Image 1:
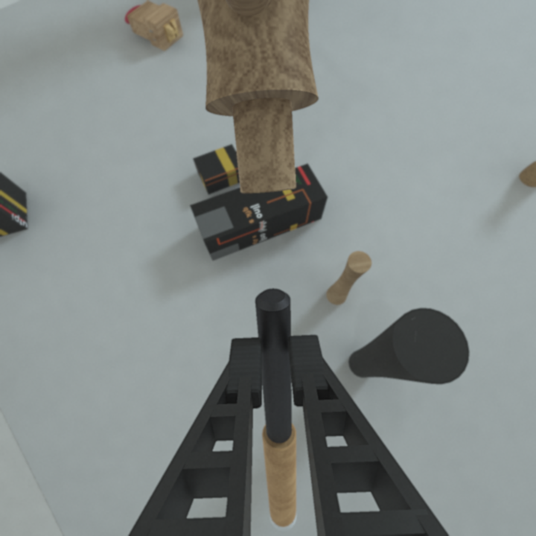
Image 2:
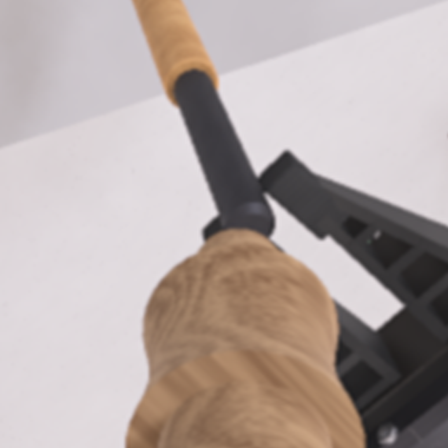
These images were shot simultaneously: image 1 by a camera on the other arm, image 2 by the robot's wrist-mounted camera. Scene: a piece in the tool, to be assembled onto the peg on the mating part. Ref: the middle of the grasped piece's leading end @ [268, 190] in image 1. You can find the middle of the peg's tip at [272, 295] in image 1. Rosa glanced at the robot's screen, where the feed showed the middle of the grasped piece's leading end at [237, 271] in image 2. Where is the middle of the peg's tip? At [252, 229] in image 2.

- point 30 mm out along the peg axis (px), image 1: [267, 184]
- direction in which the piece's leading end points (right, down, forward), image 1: [0.08, 0.95, 0.29]
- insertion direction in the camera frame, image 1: [0.05, 0.85, 0.52]
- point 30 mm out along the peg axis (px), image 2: [293, 328]
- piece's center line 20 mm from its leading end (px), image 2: [240, 333]
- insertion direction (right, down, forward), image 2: [-0.20, -0.62, 0.76]
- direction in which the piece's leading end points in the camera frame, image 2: [-0.01, -0.50, 0.86]
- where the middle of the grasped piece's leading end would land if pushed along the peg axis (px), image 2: [208, 192]
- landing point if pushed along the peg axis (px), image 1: [272, 272]
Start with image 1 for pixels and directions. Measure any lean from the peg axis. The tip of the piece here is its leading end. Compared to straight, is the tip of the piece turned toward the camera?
Yes
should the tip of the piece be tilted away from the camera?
yes
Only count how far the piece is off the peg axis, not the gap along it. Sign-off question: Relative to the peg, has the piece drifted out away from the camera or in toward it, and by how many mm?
Out away from the camera, 12 mm
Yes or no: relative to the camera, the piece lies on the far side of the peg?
Yes
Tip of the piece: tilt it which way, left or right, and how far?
1.7° to the left
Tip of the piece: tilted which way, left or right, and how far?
1.7° to the right
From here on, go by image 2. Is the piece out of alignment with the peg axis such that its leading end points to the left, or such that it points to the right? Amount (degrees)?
right, 7.4°
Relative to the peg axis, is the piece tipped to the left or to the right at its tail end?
left
